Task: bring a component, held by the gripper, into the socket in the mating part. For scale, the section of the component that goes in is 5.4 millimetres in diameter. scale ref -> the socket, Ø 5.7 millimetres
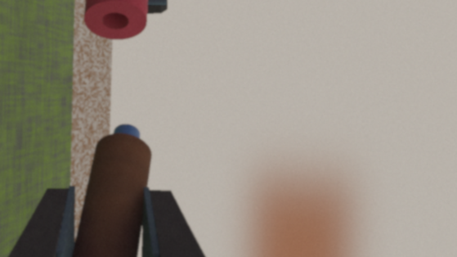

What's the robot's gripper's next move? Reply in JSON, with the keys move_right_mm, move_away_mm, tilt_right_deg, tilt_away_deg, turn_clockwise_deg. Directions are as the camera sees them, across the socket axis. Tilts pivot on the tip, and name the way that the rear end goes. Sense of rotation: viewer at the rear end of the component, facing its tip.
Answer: {"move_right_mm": -3.7, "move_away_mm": -5.4, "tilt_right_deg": 6, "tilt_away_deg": 14, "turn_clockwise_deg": 0}
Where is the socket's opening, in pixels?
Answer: [115, 21]
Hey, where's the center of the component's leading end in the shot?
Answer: [127, 132]
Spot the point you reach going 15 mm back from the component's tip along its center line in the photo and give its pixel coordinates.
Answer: [116, 191]
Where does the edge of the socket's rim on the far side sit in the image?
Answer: [115, 29]
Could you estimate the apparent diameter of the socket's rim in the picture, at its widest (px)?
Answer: 27
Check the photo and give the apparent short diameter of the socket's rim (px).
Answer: 17
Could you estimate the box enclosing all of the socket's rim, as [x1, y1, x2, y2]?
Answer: [101, 12, 128, 29]
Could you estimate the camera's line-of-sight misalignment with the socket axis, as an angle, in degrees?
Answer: 53
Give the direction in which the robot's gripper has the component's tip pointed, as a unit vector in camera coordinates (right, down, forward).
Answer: [0.14, -0.71, 0.69]
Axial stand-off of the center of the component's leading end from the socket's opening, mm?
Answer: 24 mm
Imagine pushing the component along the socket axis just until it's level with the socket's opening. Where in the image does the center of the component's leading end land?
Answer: [131, 37]
